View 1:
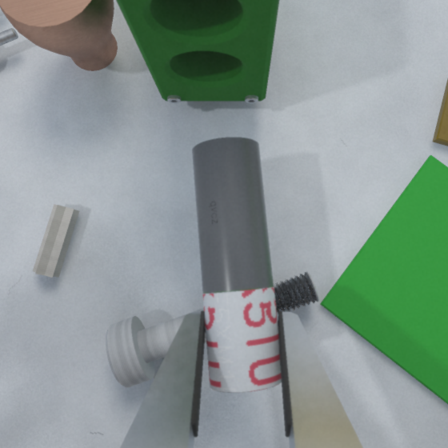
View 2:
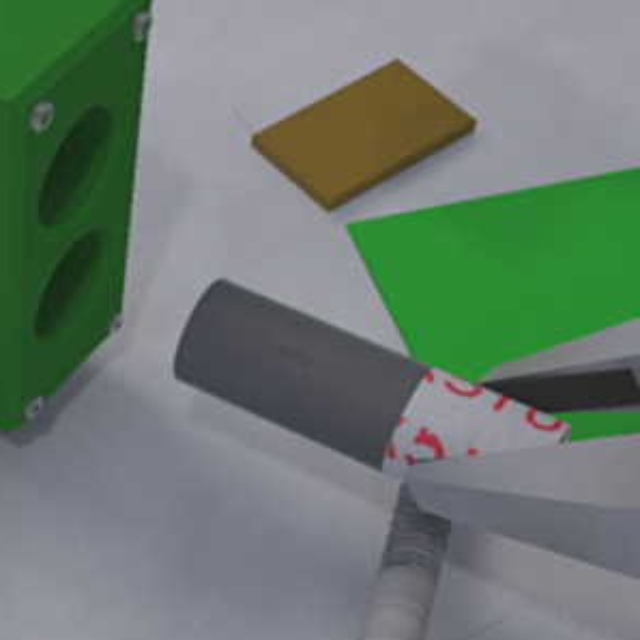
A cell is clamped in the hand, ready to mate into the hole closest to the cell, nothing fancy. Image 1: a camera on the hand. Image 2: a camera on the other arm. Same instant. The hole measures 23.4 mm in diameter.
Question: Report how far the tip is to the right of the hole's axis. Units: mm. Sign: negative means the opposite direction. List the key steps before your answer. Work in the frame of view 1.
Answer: Tip at (225,147), hole at (206,70)
Gap along the axis ≈ 25.2 mm
Pushed straight in, it lands at (226,70)
Its miss has a component of 19.6 px to the right
Scale that way ≈ 3.13 px/mm
Offset = 19.6 / 3.13 = 6.3 mm
So: 6.3
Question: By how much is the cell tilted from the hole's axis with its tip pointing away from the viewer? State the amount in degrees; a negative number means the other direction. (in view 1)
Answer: 2
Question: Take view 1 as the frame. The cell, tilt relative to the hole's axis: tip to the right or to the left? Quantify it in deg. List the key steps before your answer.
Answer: Tip at (225,147)
50 mm back along its center line: (240,311)
If it were straight, that would be at (224,311)
The difference has a component of 15.3 px to the right
At about 3.4 px/mm, that's 15.3 / 3.4 = 4.5 mm
Its rear end leans asin(4.5 / 50) = 5° that way, so its tip points to the left
So: Left, 5°
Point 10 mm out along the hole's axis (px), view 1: (206,100)
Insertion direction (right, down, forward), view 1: [0.00, -0.99, 0.14]
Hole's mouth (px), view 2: (74,289)
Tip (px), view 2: (198,329)
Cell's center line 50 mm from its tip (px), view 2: (439,434)
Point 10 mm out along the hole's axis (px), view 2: (115,312)
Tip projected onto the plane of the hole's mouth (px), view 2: (93,270)
